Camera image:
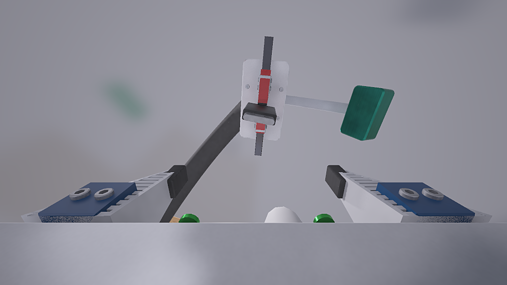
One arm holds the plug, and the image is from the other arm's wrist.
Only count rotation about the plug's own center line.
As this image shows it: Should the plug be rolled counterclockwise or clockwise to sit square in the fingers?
counterclockwise
